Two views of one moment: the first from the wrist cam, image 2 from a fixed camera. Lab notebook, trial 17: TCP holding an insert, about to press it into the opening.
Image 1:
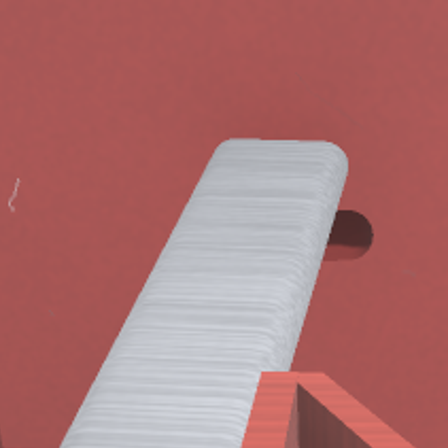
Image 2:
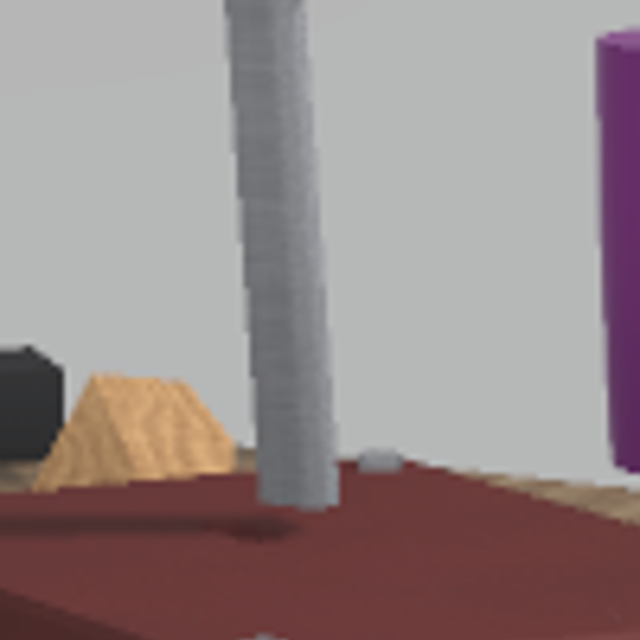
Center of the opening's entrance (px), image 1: [304, 236]
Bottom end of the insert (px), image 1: [280, 163]
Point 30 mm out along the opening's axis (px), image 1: [281, 410]
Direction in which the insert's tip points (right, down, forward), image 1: [0.10, -0.57, 0.81]
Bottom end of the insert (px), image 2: [299, 502]
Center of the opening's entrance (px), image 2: [241, 531]
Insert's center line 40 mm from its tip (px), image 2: [268, 59]
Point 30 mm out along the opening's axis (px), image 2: [240, 199]
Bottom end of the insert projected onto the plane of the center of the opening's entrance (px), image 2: [299, 522]
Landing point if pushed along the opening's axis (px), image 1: [281, 156]
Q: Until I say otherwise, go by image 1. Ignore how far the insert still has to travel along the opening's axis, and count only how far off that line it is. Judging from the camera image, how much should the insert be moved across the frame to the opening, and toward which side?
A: 2.8 mm toward the right
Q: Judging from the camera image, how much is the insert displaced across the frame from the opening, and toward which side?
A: 2.8 mm toward the left
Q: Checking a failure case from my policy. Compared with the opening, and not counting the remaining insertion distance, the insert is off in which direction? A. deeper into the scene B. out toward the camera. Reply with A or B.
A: B
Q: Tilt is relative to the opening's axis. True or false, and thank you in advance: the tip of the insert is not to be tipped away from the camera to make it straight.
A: False
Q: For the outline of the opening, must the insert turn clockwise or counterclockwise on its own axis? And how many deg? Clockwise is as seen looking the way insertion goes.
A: Counterclockwise, 1°
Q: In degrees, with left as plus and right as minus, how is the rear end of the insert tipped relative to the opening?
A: +5°
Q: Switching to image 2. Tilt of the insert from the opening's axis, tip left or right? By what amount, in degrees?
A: Right, 4°
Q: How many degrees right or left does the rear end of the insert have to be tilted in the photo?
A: 4° right.
